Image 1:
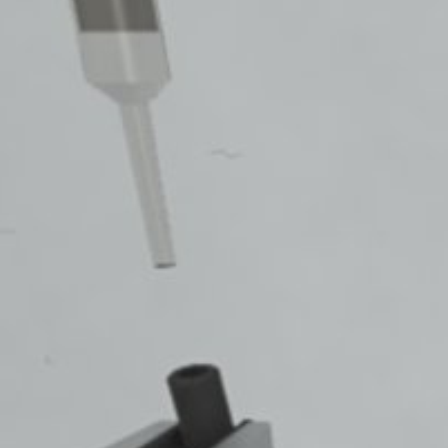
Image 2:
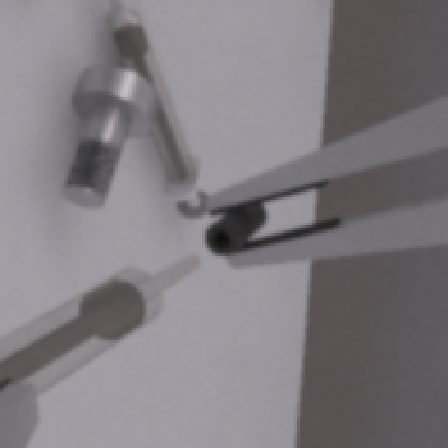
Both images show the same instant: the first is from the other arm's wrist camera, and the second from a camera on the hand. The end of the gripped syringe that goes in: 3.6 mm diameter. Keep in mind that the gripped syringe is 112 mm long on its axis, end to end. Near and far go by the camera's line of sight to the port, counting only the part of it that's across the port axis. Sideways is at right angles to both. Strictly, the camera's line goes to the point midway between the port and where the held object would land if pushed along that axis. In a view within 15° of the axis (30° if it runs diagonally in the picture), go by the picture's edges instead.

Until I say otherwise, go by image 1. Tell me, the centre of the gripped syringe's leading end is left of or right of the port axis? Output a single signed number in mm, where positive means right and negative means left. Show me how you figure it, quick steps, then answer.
Tip at (164, 265), port at (192, 372)
Gap along the axis ≈ 16.4 mm
Pushed straight in, it lands at (193, 369)
Its miss has a component of 1.6 px right
Scale that way ≈ 7.34 px/mm
Offset = 1.6 / 7.34 = 0.2 mm
Answer: 0.2

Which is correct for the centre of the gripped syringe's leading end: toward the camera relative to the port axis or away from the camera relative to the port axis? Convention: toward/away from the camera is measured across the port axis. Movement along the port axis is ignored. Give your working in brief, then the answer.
Image 1: tip at (164, 265), port at (192, 372)
Image 2: tip at (193, 261), port at (221, 239)
Let g be the gap along the axis, d the offset away from image 1's camera, and s the offset to the right in image 1
s ≈ 0.2 mm
In image 1 it looks 15.5 mm out along the axis: 0.93 g + 0.38 d = 15.5
In image 2 it looks 6.9 mm out along the axis: 0.36 g + 0.93 d + 0.1 s = 6.9
Solving: g = 16.2 mm, d = 1.1 mm
Answer: away

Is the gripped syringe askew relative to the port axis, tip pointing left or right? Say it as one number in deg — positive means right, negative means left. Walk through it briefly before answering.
Tip at (164, 265)
30 mm back along its center line: (121, 39)
If it were straight, that would be at (102, 40)
The difference has a component of 18.7 px right
At about 8.67 px/mm, that's 18.7 / 8.67 = 2.2 mm
Its back end leans asin(2.2 / 30) = 4° that way, so its tip points left
Answer: -4

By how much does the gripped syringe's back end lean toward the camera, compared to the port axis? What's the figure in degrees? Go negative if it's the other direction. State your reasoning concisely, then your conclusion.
If it were straight, the gripped syringe would be seen about 74° from end-on
It's seen about 78° from end-on
Its back end leans 78 - 74 = 4° away from the camera, so its tip points toward the camera
Answer: -4

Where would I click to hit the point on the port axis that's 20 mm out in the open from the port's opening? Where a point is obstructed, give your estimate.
(156, 243)

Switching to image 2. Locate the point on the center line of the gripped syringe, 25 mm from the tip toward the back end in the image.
(136, 295)

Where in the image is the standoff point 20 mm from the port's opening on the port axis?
(192, 263)

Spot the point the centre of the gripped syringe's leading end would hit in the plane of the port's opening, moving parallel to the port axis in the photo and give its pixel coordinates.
(217, 242)
